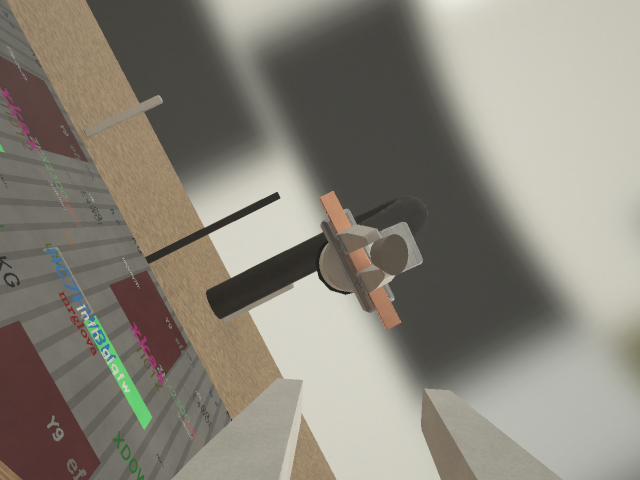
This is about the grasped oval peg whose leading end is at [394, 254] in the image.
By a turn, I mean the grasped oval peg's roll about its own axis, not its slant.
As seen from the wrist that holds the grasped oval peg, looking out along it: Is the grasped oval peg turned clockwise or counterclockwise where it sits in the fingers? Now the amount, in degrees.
Counterclockwise, 30°

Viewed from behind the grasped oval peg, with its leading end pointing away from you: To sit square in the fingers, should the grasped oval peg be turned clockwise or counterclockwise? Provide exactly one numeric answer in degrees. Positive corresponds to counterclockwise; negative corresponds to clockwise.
-30
